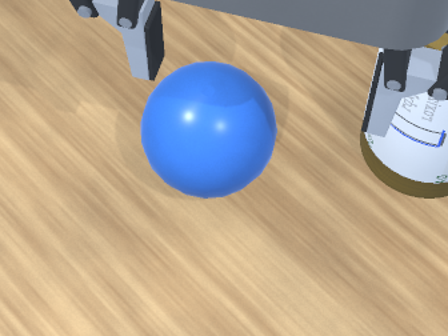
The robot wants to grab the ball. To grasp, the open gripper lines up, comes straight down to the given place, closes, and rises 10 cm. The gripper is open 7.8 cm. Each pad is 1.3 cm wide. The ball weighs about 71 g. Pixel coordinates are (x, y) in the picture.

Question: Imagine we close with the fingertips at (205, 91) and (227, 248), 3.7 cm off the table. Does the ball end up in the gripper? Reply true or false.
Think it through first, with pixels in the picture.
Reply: Way in: a finger hits the ball at (199, 67).
Answer: false
